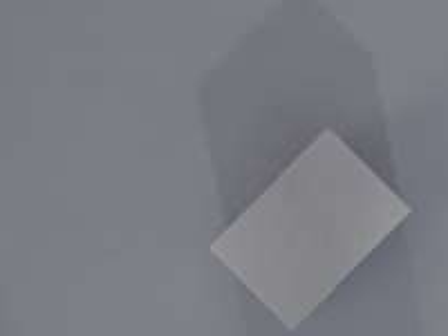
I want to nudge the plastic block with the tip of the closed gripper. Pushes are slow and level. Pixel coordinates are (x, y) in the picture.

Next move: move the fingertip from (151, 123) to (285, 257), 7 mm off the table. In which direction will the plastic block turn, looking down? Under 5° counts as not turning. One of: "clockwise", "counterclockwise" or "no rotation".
counterclockwise
